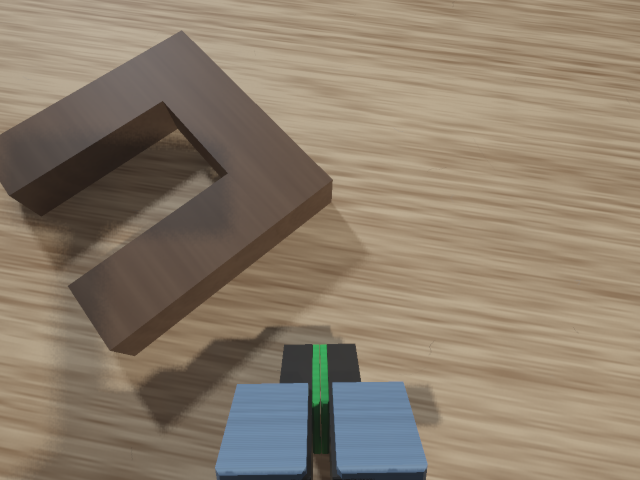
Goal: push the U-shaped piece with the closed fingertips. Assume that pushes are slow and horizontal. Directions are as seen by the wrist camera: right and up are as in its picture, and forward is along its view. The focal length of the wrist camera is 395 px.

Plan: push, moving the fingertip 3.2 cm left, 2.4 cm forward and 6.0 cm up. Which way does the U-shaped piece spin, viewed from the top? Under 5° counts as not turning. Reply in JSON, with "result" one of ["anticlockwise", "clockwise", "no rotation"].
{"result": "anticlockwise"}
